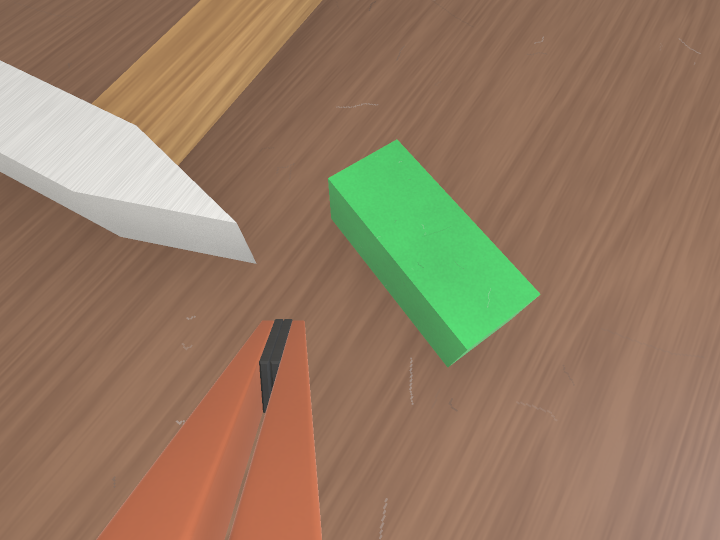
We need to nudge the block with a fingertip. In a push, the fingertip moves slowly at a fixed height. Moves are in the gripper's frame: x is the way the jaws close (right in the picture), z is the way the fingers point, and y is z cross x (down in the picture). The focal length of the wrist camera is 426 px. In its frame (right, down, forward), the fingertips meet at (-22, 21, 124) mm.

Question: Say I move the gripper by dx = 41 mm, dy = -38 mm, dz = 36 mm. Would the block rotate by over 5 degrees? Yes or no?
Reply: Yes

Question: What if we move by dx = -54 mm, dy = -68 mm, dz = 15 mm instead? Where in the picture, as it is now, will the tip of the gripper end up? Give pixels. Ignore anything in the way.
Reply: (79, 89)

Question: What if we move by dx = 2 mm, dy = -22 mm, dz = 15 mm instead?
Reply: (293, 254)

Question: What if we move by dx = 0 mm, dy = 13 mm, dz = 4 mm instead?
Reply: (289, 371)

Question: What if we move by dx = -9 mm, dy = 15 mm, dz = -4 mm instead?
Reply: (254, 391)

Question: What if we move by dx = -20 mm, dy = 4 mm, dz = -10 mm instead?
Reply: (206, 370)

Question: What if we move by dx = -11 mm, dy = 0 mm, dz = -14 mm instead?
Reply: (235, 367)

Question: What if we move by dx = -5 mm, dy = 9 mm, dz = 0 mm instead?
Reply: (271, 368)
